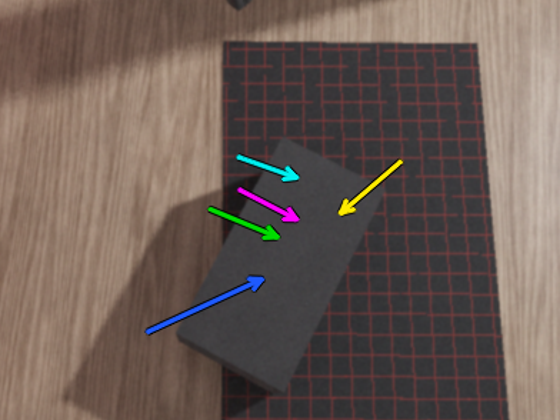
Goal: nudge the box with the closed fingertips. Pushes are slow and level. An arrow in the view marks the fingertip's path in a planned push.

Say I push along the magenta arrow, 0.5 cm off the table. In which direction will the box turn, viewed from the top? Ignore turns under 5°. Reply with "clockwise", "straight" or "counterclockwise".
clockwise
